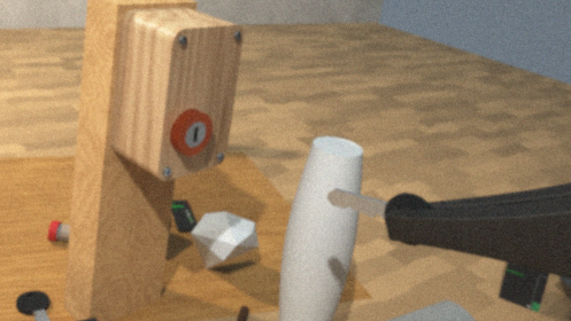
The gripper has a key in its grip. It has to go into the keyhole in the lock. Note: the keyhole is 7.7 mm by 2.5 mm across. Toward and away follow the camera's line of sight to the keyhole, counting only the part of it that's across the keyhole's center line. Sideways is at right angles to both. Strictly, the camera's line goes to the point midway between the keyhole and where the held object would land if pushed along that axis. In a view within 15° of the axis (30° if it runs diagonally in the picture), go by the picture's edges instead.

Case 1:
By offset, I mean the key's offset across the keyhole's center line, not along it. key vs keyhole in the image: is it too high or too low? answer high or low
high
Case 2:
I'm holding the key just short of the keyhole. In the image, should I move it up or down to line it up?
down
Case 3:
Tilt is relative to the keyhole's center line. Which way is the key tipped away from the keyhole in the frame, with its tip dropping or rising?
dropping
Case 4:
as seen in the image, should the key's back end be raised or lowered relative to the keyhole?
it should be lowered.
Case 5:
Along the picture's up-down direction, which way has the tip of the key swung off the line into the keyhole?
Downward
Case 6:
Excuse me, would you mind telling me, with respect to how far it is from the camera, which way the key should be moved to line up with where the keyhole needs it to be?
Farther from the camera
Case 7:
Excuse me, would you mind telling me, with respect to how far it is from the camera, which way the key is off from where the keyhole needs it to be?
Too near the camera
